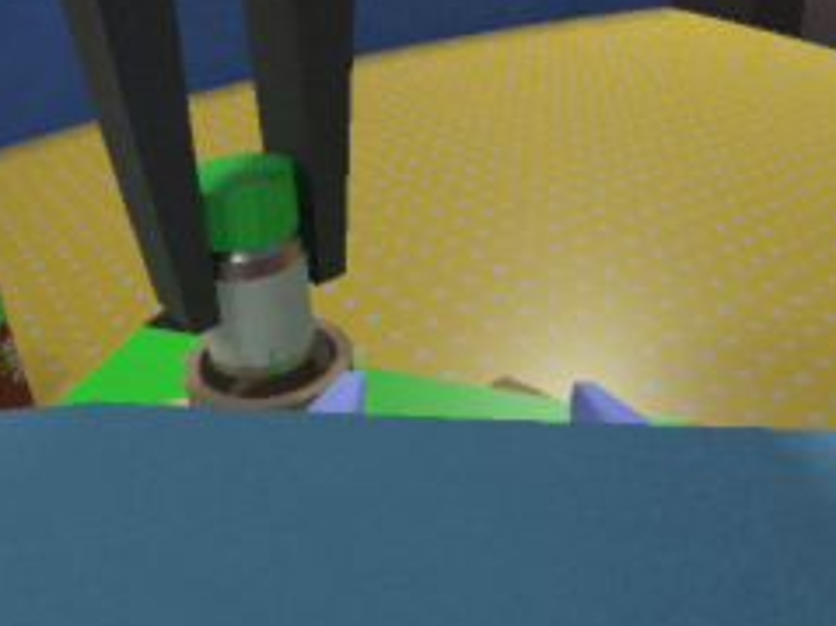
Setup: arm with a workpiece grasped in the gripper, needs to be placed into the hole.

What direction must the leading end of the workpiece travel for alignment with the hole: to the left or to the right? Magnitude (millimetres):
1 mm right
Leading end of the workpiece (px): (263, 354)
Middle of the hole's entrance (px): (266, 356)
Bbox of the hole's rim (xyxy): [197, 320, 336, 398]
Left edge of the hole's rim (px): (197, 367)
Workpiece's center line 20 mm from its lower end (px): (250, 274)
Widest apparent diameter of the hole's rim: 140 px
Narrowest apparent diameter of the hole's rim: 76 px
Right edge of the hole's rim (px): (336, 346)
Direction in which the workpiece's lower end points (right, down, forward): [0.06, 0.83, 0.56]
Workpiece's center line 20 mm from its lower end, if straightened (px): (251, 274)
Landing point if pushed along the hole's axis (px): (264, 361)
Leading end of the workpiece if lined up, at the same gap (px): (265, 350)
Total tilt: 0.4 degrees
